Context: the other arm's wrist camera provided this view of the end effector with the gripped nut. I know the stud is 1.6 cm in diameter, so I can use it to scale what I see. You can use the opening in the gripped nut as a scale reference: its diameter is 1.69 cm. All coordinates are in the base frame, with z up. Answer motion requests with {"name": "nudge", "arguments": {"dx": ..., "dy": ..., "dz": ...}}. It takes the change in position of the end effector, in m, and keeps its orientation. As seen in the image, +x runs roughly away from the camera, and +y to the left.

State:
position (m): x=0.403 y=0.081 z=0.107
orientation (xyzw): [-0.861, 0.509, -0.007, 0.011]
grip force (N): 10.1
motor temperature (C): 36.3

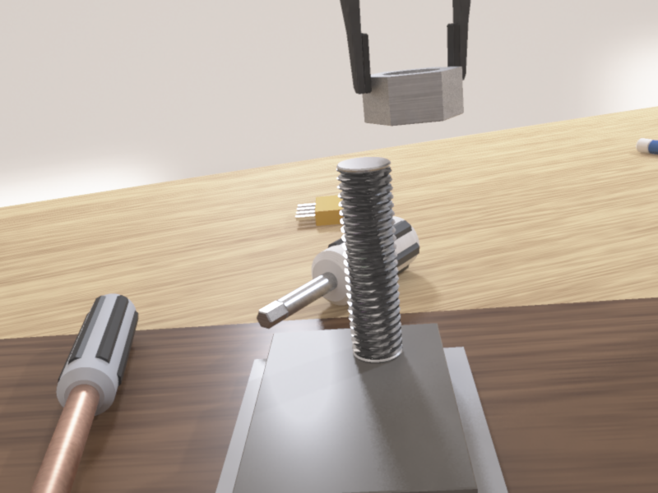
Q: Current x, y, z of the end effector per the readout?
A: x=0.403 y=0.081 z=0.107
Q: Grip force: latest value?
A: 10.1 N
